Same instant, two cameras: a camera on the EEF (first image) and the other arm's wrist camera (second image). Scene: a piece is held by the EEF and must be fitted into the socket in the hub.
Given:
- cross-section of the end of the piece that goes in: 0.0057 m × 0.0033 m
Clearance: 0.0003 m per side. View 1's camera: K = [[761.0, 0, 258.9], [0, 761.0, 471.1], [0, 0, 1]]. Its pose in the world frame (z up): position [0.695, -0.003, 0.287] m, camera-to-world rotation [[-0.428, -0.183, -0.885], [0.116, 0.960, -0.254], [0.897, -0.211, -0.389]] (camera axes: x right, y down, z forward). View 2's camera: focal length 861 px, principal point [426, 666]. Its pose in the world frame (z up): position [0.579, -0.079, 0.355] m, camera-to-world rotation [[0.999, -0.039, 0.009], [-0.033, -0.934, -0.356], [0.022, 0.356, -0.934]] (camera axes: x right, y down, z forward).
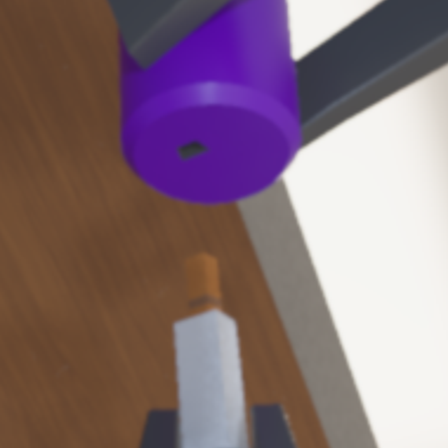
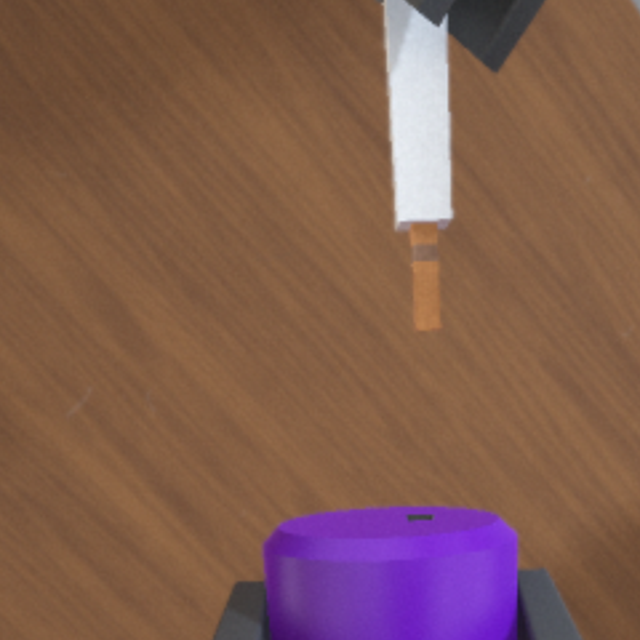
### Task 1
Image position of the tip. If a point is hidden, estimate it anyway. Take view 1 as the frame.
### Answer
[199, 259]
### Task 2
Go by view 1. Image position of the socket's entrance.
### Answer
[191, 149]
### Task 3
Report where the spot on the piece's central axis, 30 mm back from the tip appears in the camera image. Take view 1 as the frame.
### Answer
[212, 412]
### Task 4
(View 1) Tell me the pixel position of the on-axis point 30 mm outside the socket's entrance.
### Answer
[197, 289]
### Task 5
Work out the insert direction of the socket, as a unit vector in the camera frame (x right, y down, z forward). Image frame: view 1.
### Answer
[-0.06, -0.97, 0.23]
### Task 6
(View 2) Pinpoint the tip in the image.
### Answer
[427, 330]
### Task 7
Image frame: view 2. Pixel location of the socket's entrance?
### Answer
[420, 517]
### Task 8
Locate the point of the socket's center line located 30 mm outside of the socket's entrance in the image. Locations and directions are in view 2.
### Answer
[412, 293]
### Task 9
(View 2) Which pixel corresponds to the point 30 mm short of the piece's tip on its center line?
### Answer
[416, 69]
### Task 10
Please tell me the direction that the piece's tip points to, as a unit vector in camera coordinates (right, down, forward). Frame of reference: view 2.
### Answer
[0.05, 0.94, 0.33]
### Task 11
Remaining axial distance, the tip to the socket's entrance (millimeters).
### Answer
25.2 mm
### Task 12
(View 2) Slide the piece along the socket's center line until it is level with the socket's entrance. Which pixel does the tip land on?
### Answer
[433, 518]
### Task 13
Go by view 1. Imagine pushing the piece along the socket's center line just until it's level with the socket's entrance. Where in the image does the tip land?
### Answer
[193, 142]
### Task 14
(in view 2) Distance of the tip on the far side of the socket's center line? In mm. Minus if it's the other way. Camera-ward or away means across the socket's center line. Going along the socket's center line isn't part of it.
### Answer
-1.5
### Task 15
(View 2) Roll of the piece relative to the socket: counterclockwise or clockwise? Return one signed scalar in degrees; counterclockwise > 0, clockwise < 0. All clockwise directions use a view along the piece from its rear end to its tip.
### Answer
1
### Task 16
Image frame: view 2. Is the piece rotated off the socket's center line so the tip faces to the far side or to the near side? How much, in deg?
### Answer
far side, 2°
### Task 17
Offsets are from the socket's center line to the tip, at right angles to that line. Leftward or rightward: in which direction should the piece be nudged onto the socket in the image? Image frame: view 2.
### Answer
Leftward
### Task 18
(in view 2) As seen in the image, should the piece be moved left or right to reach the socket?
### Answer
Left
